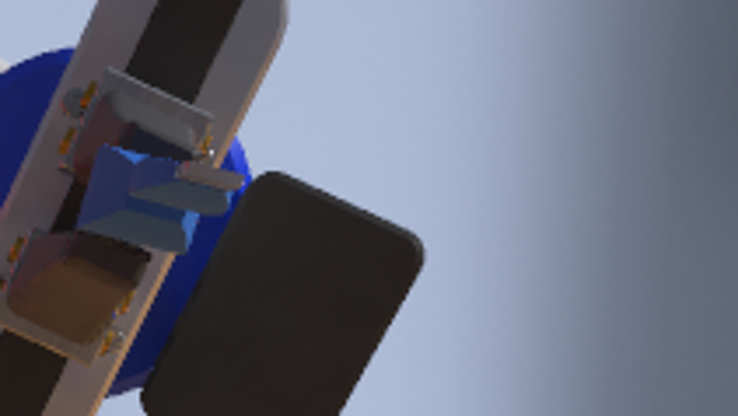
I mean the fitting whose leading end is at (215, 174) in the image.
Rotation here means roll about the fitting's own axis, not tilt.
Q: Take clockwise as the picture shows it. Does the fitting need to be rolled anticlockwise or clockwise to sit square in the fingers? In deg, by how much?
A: Clockwise, 9.8°
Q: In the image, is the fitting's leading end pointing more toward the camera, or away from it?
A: Toward
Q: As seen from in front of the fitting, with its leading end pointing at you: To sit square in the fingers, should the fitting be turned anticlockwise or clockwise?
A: Clockwise
